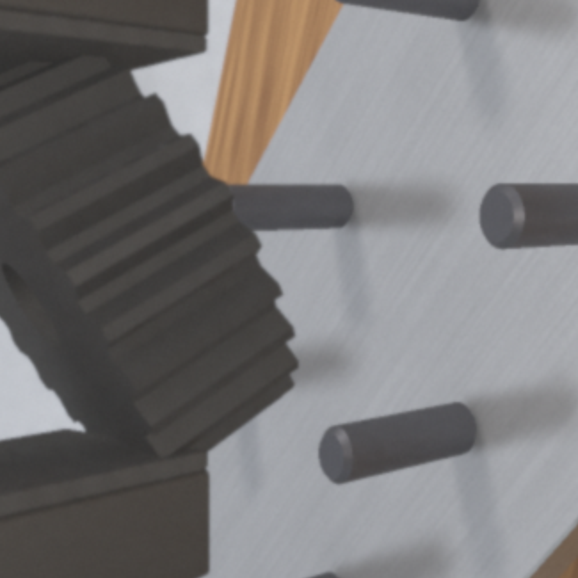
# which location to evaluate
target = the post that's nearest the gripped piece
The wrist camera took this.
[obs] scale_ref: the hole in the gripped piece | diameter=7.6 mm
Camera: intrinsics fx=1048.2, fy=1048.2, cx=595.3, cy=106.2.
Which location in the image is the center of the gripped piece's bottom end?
(169, 227)

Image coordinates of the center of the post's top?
(496, 216)

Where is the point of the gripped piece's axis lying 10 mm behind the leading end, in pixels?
(48, 297)

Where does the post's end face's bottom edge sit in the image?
(496, 242)

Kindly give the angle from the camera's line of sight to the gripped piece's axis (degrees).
74°

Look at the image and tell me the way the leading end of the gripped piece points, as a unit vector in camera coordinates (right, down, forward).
[0.65, -0.45, 0.62]

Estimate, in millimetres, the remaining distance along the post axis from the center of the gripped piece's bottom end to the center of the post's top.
37.8 mm

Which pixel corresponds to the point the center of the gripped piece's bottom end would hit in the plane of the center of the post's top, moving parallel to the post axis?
(514, 217)

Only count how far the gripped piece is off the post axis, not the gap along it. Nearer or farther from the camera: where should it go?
farther

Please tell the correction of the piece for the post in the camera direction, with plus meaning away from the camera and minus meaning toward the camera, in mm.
+3.0 mm

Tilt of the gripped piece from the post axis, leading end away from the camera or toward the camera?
toward

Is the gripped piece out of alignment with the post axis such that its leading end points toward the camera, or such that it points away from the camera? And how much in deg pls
toward, 7°

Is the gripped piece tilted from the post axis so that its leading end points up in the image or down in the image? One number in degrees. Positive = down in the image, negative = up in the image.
-29

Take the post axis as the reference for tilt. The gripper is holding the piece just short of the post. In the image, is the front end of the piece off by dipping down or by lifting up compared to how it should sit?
up
